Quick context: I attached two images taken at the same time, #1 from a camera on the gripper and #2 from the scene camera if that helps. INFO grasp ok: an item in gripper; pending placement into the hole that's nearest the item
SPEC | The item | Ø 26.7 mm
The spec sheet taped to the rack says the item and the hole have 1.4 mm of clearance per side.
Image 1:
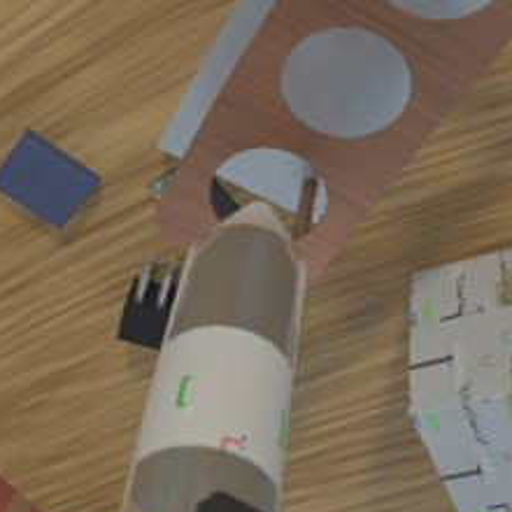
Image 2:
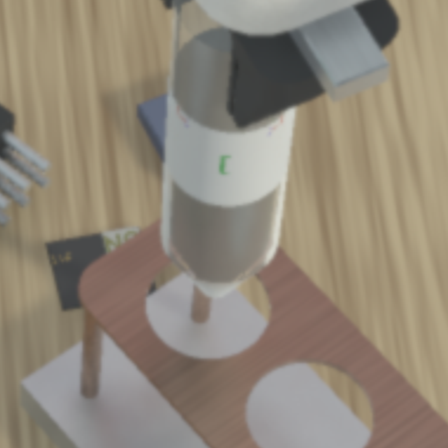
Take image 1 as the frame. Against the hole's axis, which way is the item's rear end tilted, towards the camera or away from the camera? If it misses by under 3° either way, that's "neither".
neither
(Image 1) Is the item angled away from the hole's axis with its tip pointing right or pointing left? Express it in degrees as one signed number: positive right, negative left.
-1
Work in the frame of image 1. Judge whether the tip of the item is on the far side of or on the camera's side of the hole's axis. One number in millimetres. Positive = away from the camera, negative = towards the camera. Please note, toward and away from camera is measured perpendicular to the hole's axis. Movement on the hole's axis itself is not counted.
-0.5
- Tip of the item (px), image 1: (259, 212)
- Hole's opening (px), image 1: (267, 198)
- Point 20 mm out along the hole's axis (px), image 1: (255, 243)
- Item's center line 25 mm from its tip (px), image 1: (245, 275)
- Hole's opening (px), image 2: (208, 304)
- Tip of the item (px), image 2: (214, 285)
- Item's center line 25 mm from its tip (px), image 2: (219, 229)
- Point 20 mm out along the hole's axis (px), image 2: (213, 260)
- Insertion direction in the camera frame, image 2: [0.02, 0.47, 0.88]
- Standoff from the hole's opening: 7.8 mm
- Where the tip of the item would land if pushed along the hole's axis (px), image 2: (212, 302)
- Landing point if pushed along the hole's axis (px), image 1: (263, 196)
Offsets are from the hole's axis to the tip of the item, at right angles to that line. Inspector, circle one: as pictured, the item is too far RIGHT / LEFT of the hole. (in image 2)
Right
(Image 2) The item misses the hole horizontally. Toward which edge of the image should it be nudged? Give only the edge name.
left
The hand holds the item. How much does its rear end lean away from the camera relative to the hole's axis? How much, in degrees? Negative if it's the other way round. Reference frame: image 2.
-1
